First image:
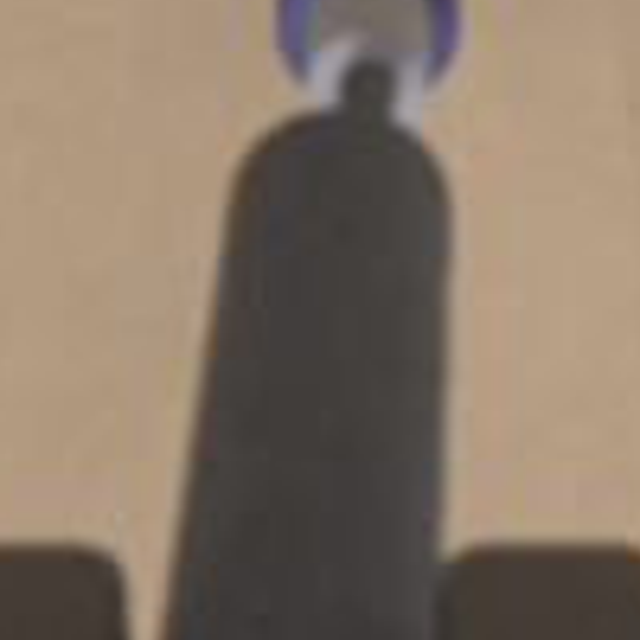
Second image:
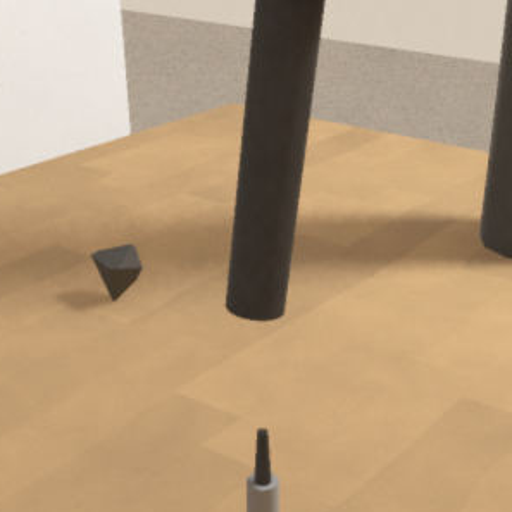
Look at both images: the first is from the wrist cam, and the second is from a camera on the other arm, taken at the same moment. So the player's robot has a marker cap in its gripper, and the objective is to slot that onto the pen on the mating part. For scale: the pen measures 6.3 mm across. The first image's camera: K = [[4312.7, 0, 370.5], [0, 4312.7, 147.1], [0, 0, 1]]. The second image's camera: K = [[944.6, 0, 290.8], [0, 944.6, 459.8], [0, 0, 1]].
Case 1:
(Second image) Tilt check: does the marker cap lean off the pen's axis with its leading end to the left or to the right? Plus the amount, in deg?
left, 7°
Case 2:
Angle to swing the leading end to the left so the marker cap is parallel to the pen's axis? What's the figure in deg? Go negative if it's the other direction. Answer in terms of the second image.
-7
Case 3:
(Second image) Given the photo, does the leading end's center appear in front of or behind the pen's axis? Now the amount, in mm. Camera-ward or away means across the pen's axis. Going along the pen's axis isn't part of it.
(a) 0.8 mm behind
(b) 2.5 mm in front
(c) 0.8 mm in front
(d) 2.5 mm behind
b
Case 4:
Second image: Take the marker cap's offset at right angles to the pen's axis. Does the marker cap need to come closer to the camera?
No.
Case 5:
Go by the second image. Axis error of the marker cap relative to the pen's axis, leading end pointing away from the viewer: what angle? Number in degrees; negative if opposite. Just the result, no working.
-4
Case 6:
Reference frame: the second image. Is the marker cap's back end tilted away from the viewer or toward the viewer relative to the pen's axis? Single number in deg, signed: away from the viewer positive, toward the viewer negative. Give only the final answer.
4
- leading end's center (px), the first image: (340, 209)
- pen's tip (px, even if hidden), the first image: (367, 138)
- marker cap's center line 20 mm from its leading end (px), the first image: (321, 418)
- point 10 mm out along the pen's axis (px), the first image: (366, 191)
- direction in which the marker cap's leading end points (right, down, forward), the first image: [0.03, -0.36, 0.93]
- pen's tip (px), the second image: (262, 430)
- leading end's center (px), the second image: (254, 310)
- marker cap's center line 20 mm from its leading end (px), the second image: (269, 178)
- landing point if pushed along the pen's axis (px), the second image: (255, 439)
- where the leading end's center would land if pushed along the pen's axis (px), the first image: (344, 83)
